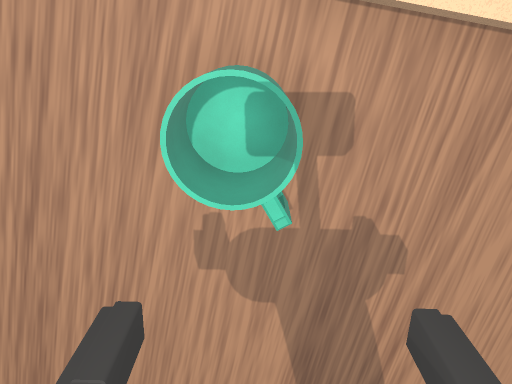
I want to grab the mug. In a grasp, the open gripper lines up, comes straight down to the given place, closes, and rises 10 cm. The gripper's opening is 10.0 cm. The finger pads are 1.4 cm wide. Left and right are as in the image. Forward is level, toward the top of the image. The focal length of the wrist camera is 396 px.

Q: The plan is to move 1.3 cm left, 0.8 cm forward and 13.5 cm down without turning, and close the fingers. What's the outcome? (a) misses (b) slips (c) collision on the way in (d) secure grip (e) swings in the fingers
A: d
